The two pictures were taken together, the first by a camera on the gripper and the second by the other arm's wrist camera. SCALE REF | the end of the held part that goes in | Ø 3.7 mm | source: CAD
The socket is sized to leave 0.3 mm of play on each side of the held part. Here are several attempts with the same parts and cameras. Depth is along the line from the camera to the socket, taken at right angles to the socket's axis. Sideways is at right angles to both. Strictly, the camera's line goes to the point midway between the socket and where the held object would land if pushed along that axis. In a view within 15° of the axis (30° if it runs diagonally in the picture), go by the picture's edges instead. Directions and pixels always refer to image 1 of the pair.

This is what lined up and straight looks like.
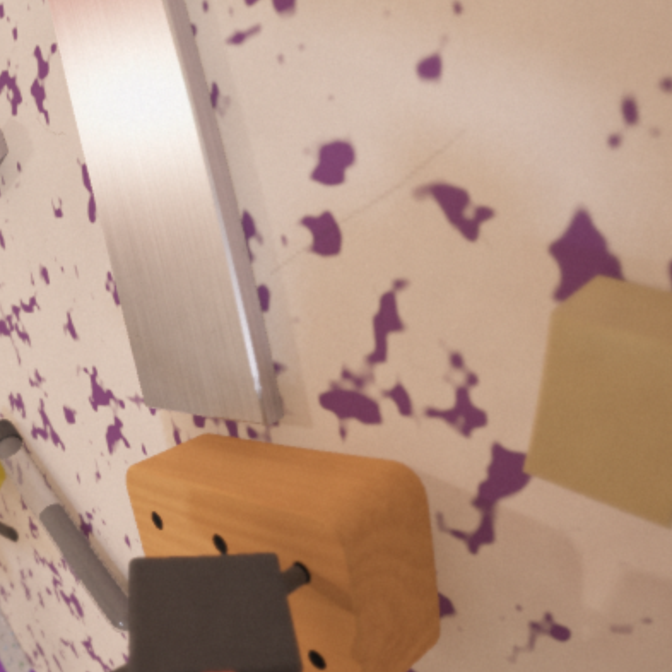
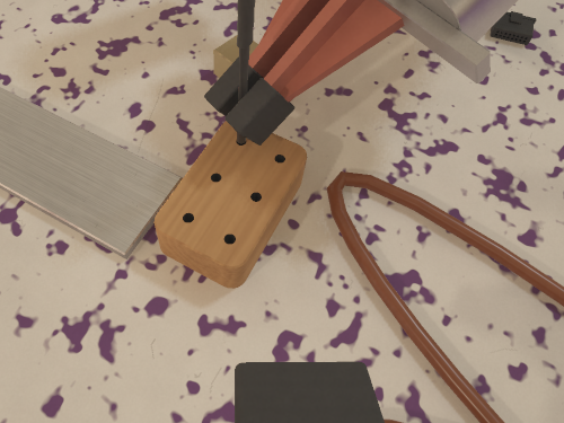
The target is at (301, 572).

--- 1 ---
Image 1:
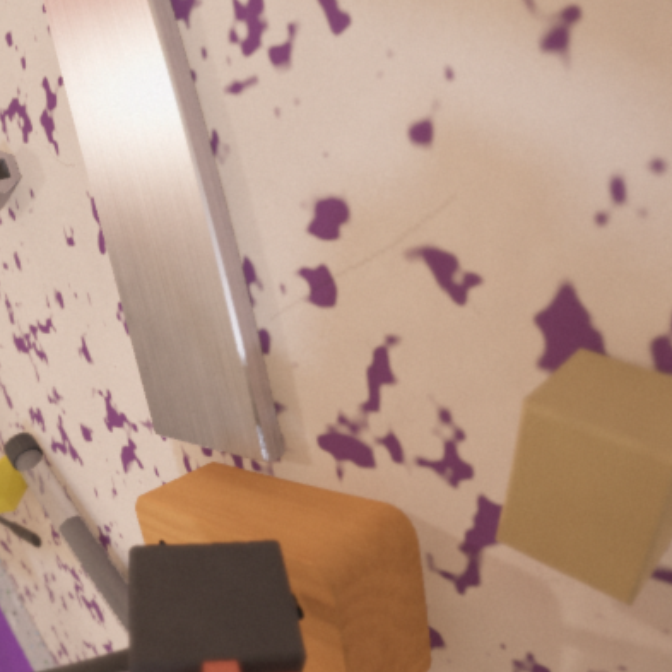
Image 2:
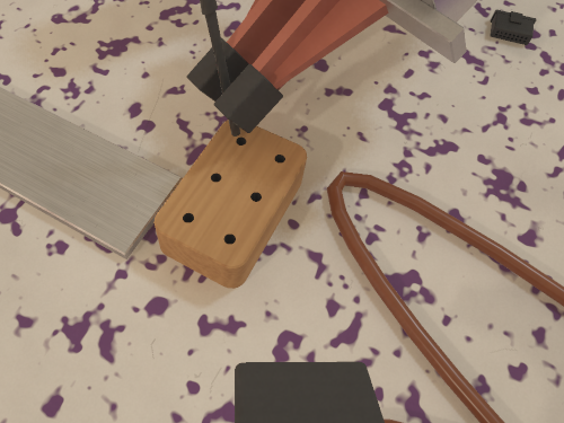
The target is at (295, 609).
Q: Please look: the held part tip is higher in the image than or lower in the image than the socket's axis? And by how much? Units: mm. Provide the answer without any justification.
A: 2 mm higher

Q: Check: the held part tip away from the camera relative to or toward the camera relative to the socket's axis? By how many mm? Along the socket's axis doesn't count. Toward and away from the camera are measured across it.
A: 3 mm toward

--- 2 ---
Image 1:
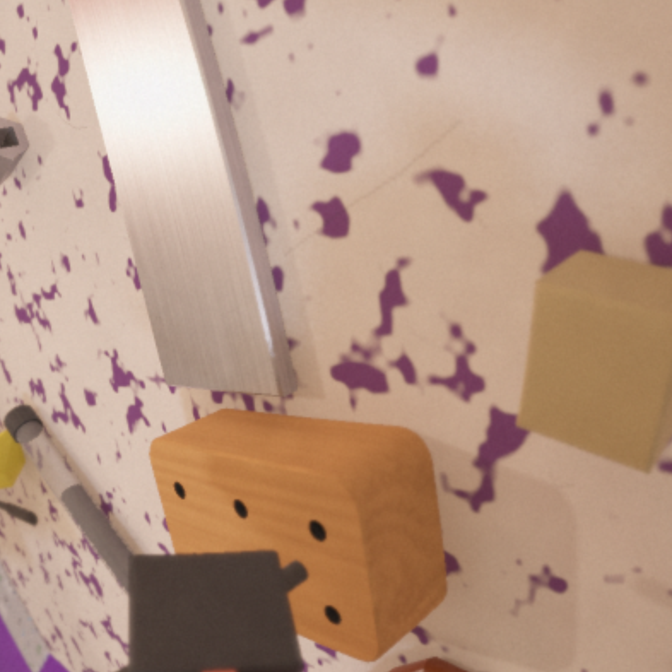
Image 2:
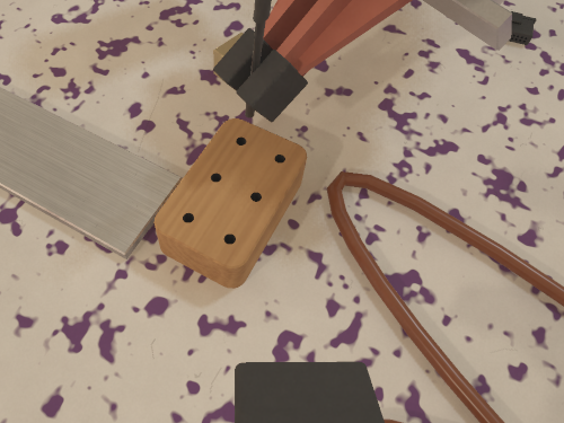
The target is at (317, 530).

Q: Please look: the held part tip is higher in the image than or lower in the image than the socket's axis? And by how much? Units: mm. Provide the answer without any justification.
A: 4 mm lower

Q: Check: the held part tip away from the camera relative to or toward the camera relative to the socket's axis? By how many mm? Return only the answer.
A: 5 mm toward

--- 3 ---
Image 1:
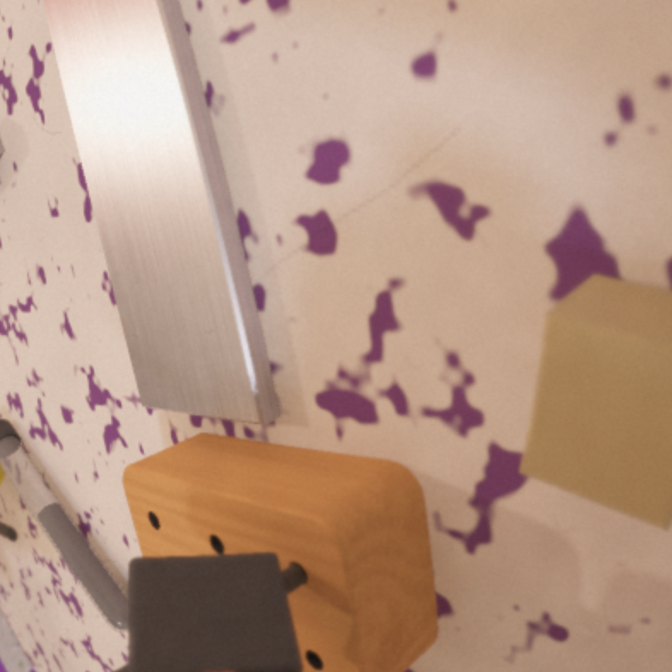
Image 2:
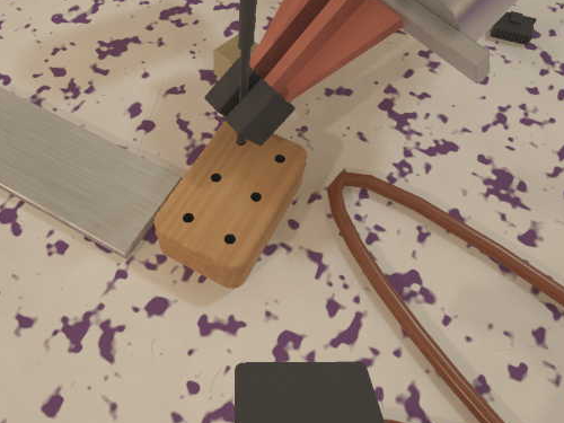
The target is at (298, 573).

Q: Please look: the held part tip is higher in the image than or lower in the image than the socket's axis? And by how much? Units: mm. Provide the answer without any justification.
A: 0 mm

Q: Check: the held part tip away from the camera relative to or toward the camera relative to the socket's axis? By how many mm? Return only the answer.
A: 0 mm

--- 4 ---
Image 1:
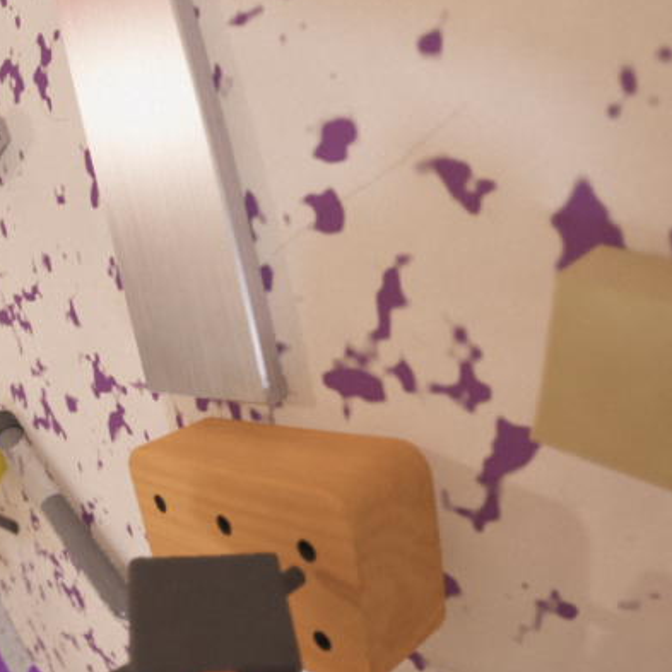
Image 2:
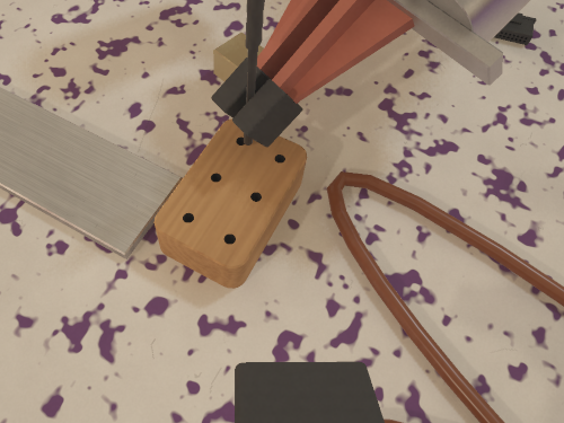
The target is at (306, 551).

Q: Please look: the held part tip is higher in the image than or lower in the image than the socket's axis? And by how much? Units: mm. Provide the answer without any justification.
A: 2 mm lower

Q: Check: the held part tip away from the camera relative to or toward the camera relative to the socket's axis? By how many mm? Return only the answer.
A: 2 mm away

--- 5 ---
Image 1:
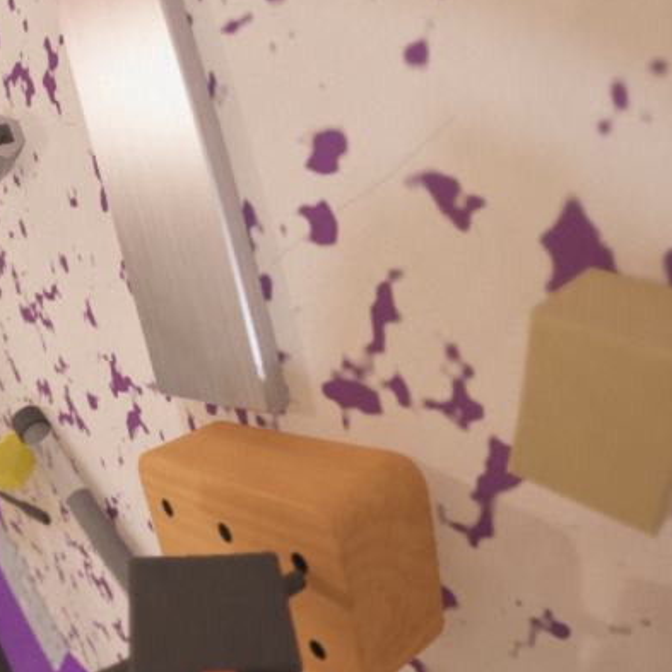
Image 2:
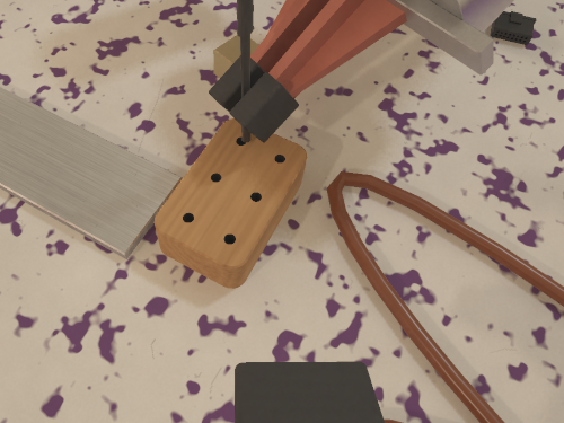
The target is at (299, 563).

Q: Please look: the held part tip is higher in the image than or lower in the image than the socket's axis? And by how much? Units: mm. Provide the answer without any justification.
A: 2 mm lower
